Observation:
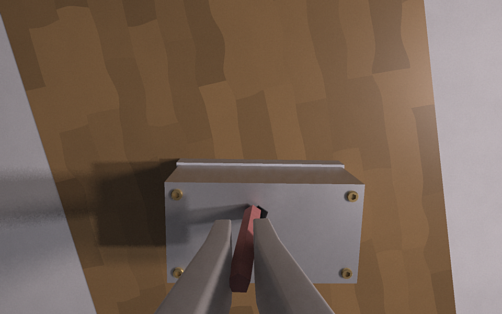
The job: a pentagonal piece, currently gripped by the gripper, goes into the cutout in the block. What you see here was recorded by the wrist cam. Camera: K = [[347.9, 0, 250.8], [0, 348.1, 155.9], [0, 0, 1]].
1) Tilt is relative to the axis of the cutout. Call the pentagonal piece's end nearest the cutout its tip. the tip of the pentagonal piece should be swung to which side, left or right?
left
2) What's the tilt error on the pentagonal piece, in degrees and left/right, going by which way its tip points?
7° right
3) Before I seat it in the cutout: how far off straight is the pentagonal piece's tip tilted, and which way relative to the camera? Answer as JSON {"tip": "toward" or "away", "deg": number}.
{"tip": "toward", "deg": 4}
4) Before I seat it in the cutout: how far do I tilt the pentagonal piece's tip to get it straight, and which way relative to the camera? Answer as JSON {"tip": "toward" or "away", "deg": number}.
{"tip": "away", "deg": 4}
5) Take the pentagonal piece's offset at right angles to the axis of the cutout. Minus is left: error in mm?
-2.2 mm
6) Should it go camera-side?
No.
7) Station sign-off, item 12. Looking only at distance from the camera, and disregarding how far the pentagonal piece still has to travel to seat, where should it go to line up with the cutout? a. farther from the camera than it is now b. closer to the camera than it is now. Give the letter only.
a
